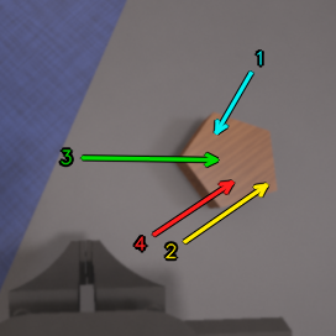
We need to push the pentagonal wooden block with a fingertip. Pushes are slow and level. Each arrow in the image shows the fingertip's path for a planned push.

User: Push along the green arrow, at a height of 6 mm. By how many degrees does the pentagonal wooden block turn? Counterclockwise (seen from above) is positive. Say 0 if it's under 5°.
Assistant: 0
